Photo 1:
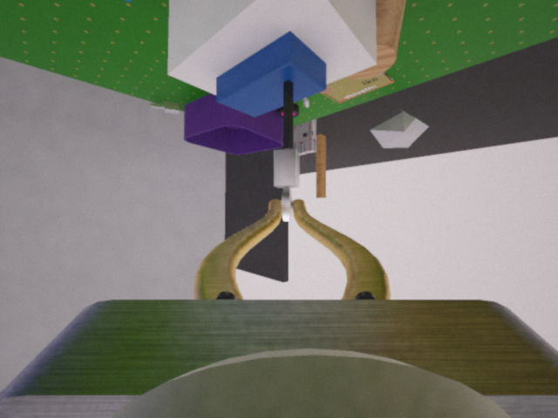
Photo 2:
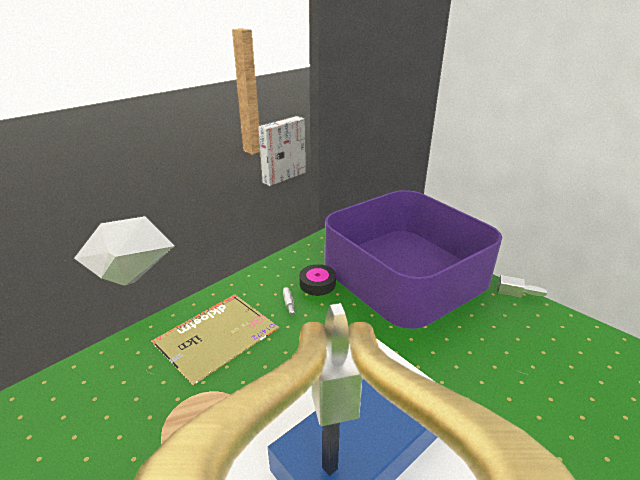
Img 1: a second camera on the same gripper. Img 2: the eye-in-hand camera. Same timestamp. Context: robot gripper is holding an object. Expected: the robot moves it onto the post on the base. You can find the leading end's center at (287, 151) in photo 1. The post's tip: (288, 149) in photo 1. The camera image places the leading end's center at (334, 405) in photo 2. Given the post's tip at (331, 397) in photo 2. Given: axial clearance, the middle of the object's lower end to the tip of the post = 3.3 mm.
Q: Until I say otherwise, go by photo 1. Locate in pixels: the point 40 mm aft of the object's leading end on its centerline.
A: (287, 215)

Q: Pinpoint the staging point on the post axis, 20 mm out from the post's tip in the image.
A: (288, 179)

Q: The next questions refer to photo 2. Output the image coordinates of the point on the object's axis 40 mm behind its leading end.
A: (337, 318)

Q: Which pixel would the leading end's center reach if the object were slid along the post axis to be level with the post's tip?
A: (334, 411)

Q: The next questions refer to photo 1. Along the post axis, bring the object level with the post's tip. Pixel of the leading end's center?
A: (287, 146)

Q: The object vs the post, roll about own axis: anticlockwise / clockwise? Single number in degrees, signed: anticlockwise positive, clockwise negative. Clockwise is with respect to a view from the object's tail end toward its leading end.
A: -27

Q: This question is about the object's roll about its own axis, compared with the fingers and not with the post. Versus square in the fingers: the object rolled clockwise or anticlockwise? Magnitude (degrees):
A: Anticlockwise, 13 degrees

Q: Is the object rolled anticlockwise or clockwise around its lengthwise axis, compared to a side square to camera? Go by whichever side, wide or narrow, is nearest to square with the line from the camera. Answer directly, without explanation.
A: Anticlockwise

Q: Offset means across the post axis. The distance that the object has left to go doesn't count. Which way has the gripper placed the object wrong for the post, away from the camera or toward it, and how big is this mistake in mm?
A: Toward the camera, 6 mm.

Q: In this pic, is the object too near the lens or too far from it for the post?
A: Too near

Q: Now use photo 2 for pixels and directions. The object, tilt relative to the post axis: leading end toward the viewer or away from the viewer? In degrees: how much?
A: 0 degrees
